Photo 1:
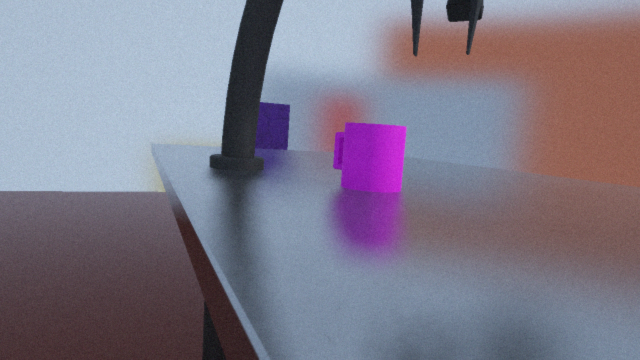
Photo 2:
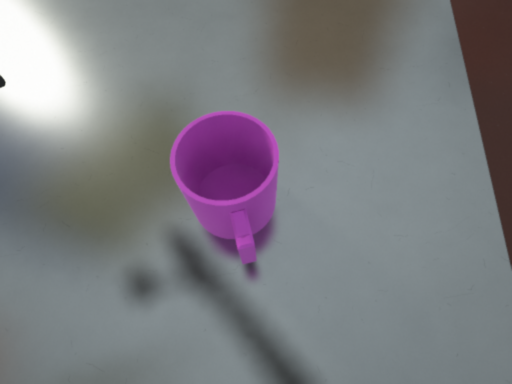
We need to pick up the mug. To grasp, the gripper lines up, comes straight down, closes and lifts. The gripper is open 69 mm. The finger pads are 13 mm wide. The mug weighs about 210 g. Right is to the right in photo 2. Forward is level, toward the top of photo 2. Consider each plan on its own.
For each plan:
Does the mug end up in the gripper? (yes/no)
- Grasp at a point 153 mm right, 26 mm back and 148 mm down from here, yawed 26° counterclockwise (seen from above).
yes
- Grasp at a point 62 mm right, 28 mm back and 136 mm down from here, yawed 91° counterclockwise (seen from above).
yes
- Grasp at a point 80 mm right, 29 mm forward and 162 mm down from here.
yes
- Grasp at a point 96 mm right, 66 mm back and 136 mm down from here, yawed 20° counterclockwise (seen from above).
no
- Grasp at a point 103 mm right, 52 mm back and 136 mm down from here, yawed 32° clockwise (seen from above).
yes
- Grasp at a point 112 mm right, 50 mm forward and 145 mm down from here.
no
